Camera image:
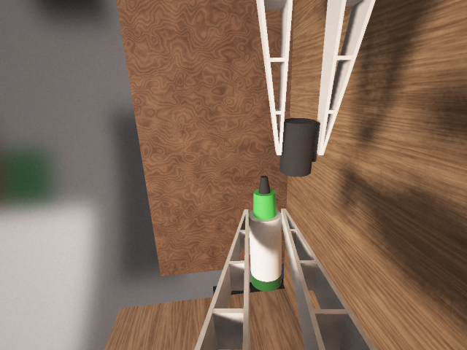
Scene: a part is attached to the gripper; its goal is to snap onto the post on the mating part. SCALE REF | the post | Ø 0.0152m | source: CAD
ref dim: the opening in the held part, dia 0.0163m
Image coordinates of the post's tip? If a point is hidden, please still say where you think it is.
(264, 176)

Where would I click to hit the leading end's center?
(294, 171)

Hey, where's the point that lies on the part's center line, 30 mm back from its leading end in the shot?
(298, 122)

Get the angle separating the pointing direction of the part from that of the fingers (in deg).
0 deg

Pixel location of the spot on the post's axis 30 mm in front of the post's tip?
(263, 128)

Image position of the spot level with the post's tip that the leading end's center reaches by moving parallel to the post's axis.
(294, 175)

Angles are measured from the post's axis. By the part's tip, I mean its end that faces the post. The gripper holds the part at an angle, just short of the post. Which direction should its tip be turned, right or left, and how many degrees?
Right, 3 degrees

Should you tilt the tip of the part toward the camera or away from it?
toward
